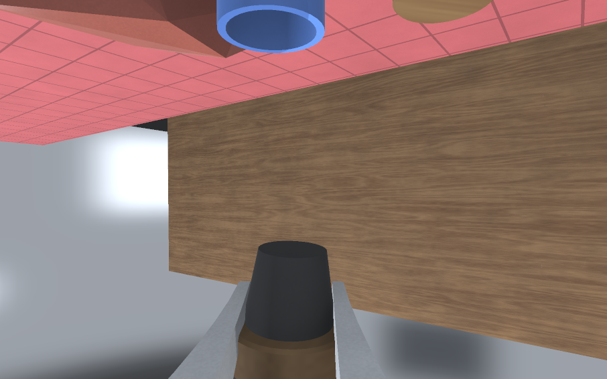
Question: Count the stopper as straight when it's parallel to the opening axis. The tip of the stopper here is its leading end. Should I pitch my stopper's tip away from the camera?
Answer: Yes.
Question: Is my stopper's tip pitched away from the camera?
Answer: No.
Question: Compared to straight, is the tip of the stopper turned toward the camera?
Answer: Yes
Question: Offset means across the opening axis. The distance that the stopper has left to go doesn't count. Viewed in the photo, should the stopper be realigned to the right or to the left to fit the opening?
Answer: Left
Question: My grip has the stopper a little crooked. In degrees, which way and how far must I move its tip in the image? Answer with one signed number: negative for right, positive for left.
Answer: 2.7°
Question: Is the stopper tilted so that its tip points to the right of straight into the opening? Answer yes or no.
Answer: yes
